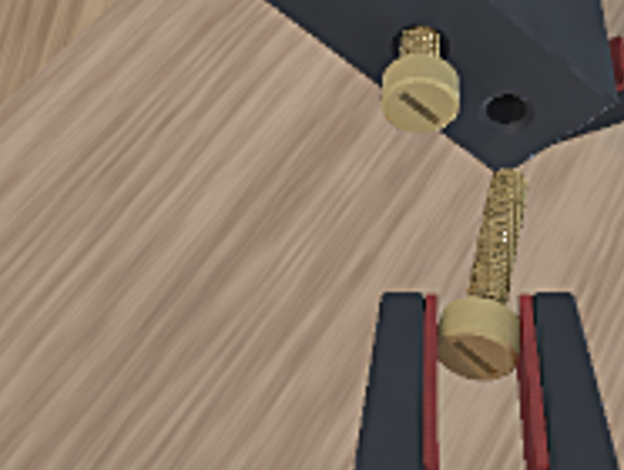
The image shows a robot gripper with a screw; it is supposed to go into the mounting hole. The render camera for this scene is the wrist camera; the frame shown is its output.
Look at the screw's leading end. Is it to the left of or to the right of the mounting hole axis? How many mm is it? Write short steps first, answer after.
Leading end at (509, 181), mounting hole at (506, 114)
Gap along the axis ≈ 12.2 mm
Pushed straight in, it lands at (505, 115)
Its miss has a component of 1.0 px to the left
Scale that way ≈ 7.42 px/mm
Offset = 1.0 / 7.42 = 0.1 mm
Answer: Left, 0.1 mm
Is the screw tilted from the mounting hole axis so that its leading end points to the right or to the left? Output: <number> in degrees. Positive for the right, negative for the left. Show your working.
Leading end at (509, 181)
20 mm back along its center line: (485, 306)
If it were straight, that would be at (518, 308)
The difference has a component of 33.1 px to the left
At about 8.67 px/mm, that's 33.1 / 8.67 = 3.8 mm
Its back end leans asin(3.8 / 20) = 11° that way, so its leading end points to the right
Answer: 11
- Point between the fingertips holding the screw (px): (477, 325)
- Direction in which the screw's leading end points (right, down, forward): [0.19, -0.65, 0.73]
